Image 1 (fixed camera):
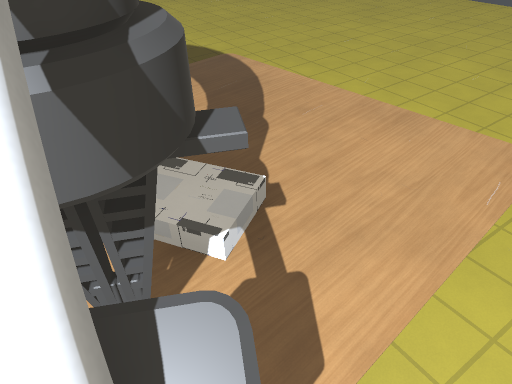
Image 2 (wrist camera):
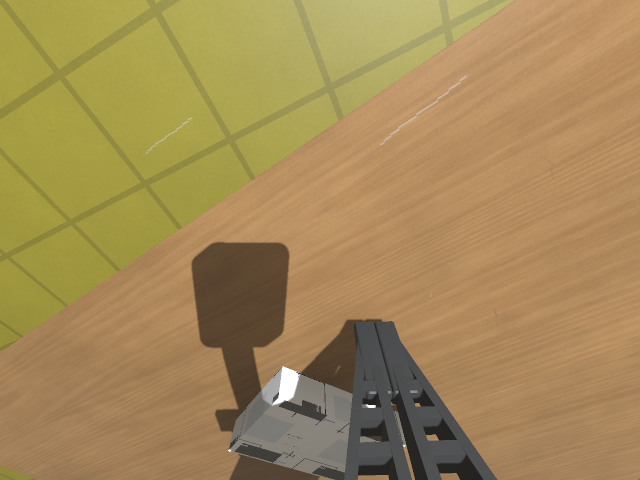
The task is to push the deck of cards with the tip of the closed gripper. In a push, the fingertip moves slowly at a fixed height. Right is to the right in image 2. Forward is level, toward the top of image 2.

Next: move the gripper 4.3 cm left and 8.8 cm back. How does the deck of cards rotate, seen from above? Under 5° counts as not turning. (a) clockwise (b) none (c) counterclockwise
c

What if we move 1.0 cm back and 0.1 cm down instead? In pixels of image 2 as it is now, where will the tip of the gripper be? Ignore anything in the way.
[370, 340]
